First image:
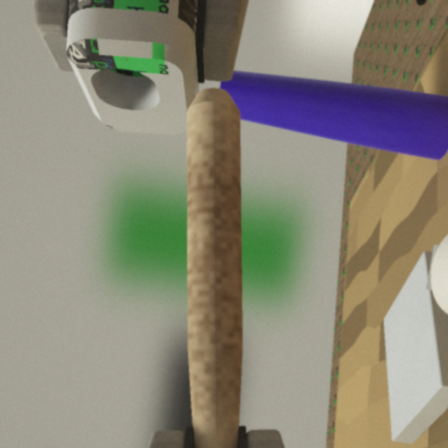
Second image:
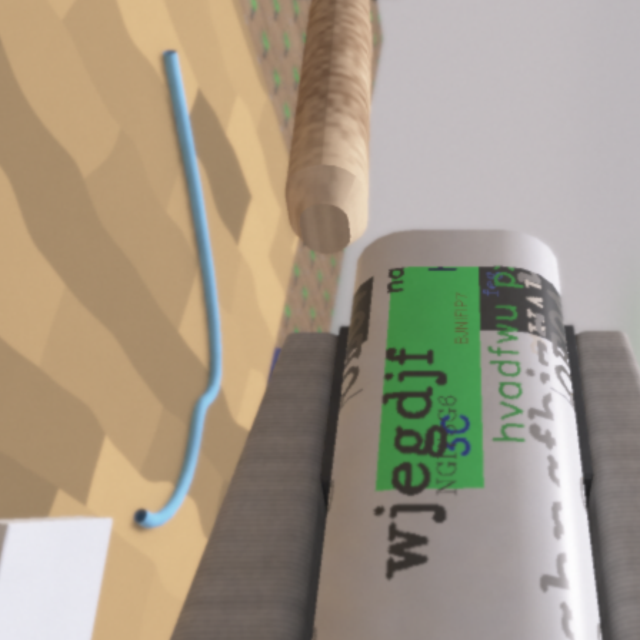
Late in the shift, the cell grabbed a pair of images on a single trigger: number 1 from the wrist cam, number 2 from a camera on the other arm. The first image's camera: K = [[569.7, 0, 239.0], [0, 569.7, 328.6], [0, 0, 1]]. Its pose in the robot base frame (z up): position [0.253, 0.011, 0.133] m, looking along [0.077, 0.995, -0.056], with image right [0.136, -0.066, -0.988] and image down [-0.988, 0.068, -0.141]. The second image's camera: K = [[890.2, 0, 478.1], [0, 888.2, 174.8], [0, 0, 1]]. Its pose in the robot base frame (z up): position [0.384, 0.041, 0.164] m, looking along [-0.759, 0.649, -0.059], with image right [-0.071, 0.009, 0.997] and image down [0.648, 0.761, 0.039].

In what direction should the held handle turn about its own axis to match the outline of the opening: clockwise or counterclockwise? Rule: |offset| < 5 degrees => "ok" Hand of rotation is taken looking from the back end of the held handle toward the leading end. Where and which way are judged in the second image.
ok

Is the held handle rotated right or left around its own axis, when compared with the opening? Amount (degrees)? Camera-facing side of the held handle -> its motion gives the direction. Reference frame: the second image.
0 degrees

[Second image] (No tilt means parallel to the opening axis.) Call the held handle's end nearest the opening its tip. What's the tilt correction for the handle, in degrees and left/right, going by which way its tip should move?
3° left

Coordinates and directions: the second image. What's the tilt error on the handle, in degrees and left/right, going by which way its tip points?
3° right

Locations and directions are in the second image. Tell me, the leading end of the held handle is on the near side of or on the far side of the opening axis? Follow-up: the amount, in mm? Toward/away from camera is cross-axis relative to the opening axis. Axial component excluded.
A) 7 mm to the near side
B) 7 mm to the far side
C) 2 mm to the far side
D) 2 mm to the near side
A

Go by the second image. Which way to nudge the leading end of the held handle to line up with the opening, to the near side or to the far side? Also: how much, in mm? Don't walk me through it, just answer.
Far side, 7 mm
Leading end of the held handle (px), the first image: (213, 98)
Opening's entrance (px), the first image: (126, 90)
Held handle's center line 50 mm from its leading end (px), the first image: (215, 355)
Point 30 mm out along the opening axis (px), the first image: (117, 231)
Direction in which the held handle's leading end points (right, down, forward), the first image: [-0.01, -1.00, 0.07]
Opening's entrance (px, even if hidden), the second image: (472, 304)
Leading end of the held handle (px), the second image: (325, 229)
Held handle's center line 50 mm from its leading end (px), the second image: (341, 24)
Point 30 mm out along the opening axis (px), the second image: (470, 157)
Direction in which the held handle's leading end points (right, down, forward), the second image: [0.08, 0.65, -0.76]
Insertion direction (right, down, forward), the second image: [0.02, 0.65, -0.76]
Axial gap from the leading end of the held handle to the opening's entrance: 5 mm
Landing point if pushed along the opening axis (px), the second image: (320, 257)
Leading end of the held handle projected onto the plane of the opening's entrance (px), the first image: (214, 74)
